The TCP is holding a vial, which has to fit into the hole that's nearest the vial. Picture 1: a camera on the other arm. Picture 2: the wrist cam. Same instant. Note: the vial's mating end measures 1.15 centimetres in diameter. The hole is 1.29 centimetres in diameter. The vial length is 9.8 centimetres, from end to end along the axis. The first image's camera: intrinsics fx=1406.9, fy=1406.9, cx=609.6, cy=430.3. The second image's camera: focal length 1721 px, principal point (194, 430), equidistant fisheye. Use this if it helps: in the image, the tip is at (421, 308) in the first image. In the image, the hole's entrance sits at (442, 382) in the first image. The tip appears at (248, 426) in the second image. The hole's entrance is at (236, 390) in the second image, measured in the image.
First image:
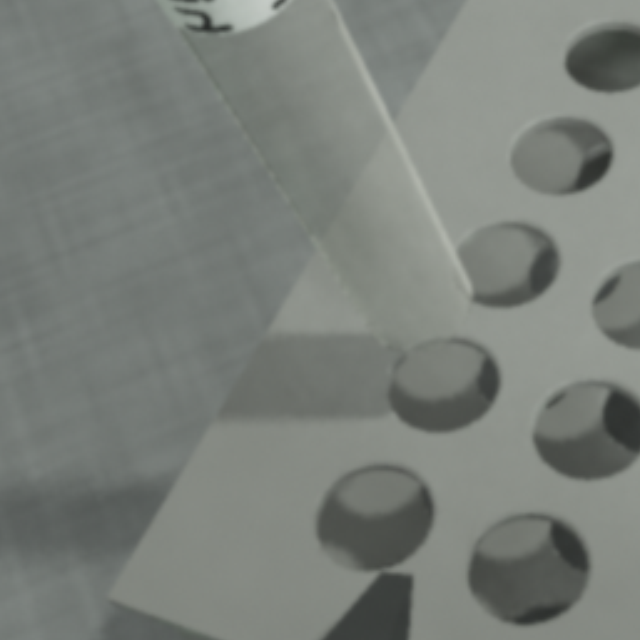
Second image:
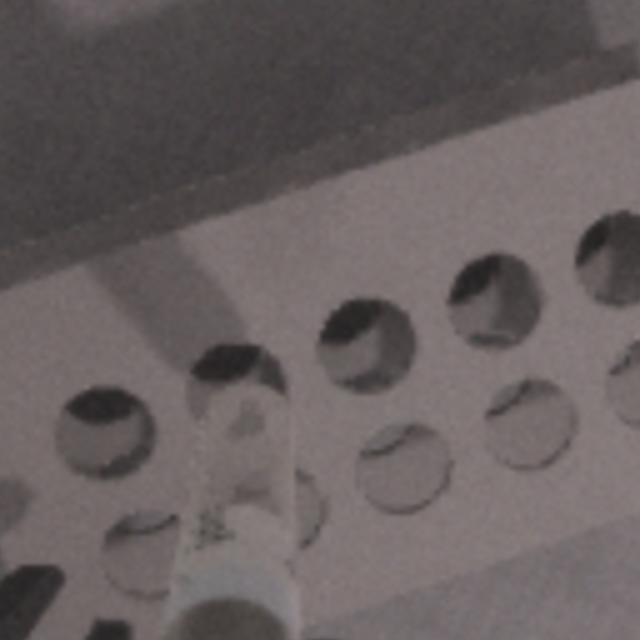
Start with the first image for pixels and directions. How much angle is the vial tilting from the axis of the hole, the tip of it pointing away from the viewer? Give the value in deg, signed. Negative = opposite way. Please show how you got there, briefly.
If it were straight, the vial would be seen about 37° from end-on
It's seen about 36° from end-on
Its back end leans 37 - 36 = 1° toward the viewer, so its tip points away from the viewer
Answer: 1
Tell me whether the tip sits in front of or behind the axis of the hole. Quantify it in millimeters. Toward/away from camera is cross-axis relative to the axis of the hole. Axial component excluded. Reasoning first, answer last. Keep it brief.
The first image: tip at (421, 308), hole at (442, 382)
The second image: tip at (248, 426), hole at (236, 390)
Let g be the gap along the axis, d the offset away from the first image's camera, and s the offset to the right in the first image
s ≈ -0.1 mm
In the first image it looks 7.9 mm out along the axis: 0.56 g + 0.83 d = 7.9
In the second image it looks 4.6 mm out along the axis: 0.31 g - 0.56 d + 0.77 s = 4.6
Solving: g = 14.5 mm, d = -0.3 mm
Answer: in front, 0.3 mm
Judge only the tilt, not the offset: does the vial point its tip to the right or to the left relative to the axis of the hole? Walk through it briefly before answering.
Tip at (421, 308)
30 mm back along its center line: (320, 129)
If it were straight, that would be at (365, 106)
The difference has a component of 48.9 px to the left
At about 11.73 px/mm, that's 48.9 / 11.73 = 4.2 mm
Its back end leans asin(4.2 / 30) = 8° that way, so its tip points to the right
Answer: right
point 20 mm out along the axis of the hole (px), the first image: (412, 275)
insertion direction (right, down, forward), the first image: [0.05, 0.51, 0.86]
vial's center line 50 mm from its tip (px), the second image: (236, 567)
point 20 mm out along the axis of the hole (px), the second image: (254, 439)
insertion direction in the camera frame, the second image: [-0.08, -0.31, 0.95]
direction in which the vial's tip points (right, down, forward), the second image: [0.05, -0.27, 0.96]
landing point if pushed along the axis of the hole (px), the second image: (235, 391)
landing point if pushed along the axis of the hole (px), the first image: (442, 383)
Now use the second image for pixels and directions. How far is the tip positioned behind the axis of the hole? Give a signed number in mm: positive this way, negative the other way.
0.1
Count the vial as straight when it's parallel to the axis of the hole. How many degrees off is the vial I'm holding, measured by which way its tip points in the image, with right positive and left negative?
6°
